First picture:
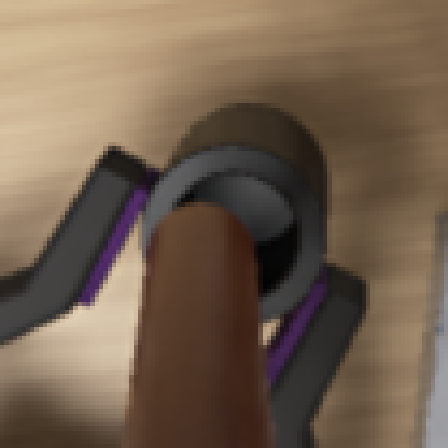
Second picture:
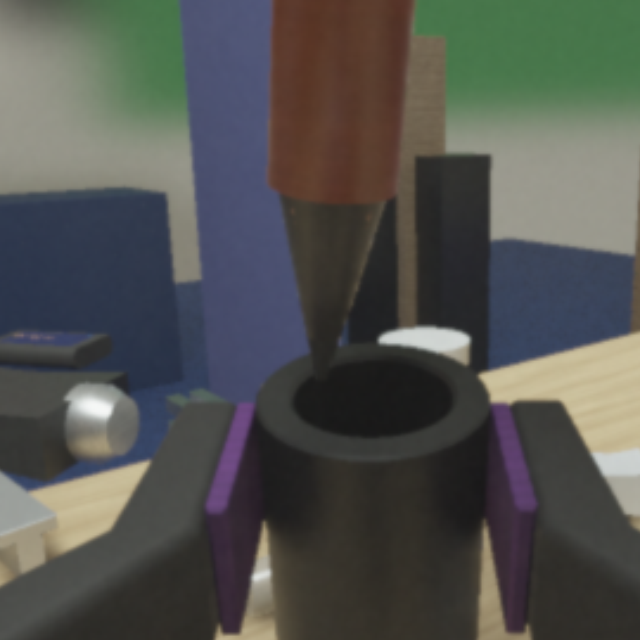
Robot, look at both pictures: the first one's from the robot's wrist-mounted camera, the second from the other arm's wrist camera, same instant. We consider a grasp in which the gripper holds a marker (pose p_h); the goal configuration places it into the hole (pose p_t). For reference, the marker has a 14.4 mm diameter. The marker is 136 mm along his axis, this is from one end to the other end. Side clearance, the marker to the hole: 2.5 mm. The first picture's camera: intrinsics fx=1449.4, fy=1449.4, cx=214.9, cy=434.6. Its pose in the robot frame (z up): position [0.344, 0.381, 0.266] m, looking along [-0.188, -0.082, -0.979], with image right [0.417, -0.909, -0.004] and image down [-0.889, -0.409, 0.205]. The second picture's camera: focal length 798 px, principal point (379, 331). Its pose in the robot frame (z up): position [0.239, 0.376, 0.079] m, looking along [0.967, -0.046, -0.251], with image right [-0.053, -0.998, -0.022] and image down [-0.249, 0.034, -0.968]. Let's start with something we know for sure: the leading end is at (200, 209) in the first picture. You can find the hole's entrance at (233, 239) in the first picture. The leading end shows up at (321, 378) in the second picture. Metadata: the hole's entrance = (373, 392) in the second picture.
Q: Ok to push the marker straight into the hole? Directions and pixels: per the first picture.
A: No. Swing the marker's back end 5° to the left and 2° toward the top of the picture, pivoting on its leading end. Shift the marker 4.7 mm to the right and 4.7 mm toward the bottom of the picture. Then slide it straight in.
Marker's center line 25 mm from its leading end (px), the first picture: (200, 258)
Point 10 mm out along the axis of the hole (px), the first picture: (228, 255)
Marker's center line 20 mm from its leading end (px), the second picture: (330, 221)
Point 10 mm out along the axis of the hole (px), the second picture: (371, 316)
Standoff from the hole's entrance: 0.9 mm
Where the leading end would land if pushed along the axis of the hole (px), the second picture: (321, 384)
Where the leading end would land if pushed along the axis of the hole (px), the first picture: (201, 207)
